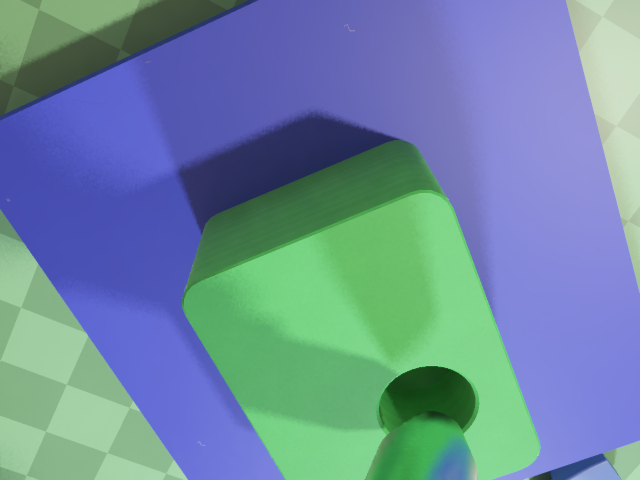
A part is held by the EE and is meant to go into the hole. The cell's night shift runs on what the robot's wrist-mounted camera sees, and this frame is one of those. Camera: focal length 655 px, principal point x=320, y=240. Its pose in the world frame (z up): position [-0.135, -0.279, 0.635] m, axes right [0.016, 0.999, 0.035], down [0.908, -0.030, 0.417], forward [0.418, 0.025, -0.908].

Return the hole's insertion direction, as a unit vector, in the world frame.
[0.00, 0.00, -1.00]

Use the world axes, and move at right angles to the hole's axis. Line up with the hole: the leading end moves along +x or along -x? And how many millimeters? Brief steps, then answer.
Move right ≈ 0.4 mm, along [-0.27, 0.96, 0.00]
Move to the far side ≈ -0.7 mm, along [0.96, 0.27, 0.00]
x: 0.4 × -0.27 + -0.7 × 0.96 = -0.8 mm
=> 0.8 mm -x

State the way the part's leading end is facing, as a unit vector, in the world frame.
[0.17, 0.34, -0.93]

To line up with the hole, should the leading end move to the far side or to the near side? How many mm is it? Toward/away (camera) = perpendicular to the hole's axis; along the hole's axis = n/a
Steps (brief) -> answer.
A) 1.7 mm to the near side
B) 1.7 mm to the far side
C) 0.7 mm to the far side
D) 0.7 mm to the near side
Leading end at x=434, y=437, hole at x=427, y=408
Gap along the axis ≈ 9.1 mm
Pushed straight in, it lands at x=426, y=410
Its miss has a component of 2.3 px to the far side
Scale that way ≈ 3.43 px/mm
Offset = 2.3 / 3.43 = 0.7 mm
=> D

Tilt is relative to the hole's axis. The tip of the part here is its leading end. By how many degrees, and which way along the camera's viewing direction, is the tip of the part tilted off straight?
15° away from the camera

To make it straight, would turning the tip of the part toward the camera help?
Yes
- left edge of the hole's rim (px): x=380, y=420
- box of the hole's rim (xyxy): [379, 367, 476, 445]
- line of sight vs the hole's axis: 40°
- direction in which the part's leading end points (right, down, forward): [0.31, -0.24, 0.92]
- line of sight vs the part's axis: 32°
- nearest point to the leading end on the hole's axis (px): x=435, y=435
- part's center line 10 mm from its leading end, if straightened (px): x=443, y=471
